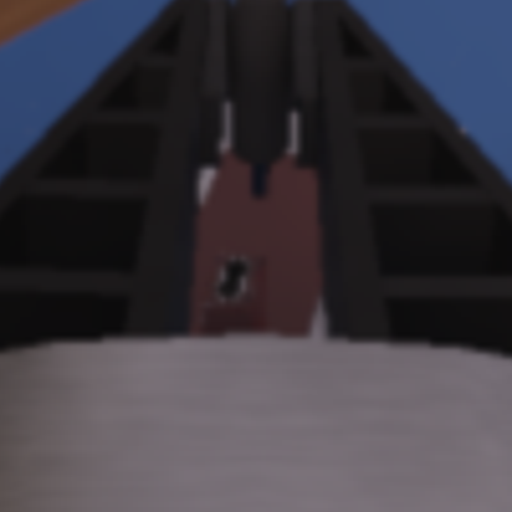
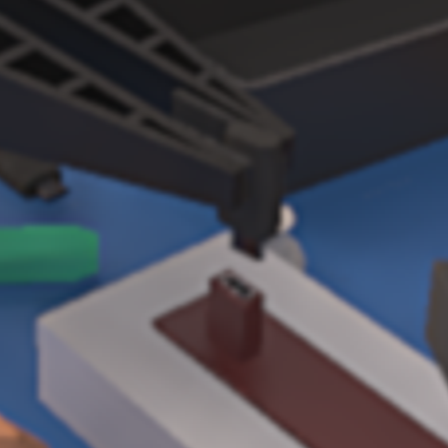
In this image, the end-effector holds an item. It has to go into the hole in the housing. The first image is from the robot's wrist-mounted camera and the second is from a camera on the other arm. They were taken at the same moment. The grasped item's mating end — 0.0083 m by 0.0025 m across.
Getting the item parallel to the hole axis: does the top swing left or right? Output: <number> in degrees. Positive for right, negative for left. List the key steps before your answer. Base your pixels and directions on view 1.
Leading end at (260, 181)
20 mm back along its center line: (260, 45)
If it were straight, that would be at (260, 45)
The difference has a component of 0.0 px right
At about 8.18 px/mm, that's 0.0 / 8.18 = 0.0 mm
Its top leans asin(0.0 / 20) = 0° that way
=> 0
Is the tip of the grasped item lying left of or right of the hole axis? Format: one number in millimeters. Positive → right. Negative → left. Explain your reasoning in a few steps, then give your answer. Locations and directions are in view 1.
Leading end at (260, 181), hole at (233, 278)
Gap along the axis ≈ 12.3 mm
Pushed straight in, it lands at (260, 257)
Its miss has a component of 27.5 px right
Scale that way ≈ 7.53 px/mm
Offset = 27.5 / 7.53 = 3.7 mm
=> 3.7
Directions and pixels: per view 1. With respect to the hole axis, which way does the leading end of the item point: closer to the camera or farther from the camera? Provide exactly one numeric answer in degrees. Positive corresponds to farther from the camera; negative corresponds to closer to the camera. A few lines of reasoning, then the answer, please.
If it were straight, the item would be seen about 56° from end-on
It's seen about 56° from end-on
Its top leans 56 - 56 = 0°
=> 0
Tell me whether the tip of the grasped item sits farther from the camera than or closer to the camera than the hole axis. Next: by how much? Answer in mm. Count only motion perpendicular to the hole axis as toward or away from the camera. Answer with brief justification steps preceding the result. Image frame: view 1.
View 1: leading end at (260, 181), hole at (233, 278)
View 2: leading end at (247, 253), hole at (236, 285)
Let g be the gap along the axis, d the offset away from view 1's camera, and s the offset to the right in view 1
s ≈ 3.7 mm
In view 1 it looks 12.5 mm out along the axis: 0.79 g + 0.62 d - 0.01 s = 12.5
In view 2 it looks 6.5 mm out along the axis: 0.81 g - 0.34 d - 0.48 s = 6.5
Solving: g = 12.2 mm, d = 4.7 mm
=> Farther, 4.7 mm
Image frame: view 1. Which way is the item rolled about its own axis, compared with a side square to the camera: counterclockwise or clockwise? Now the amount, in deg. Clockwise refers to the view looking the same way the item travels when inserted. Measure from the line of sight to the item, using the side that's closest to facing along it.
Unclear from this view: probably between 17° clockwise and 15° counterclockwise. I'd look again from closer, or from another side.
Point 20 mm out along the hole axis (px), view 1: (231, 151)
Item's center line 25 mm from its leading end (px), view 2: (252, 149)
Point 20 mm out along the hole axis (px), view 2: (240, 206)
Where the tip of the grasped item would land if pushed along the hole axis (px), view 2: (244, 301)
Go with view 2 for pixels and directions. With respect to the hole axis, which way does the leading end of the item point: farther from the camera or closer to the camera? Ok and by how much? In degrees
0°
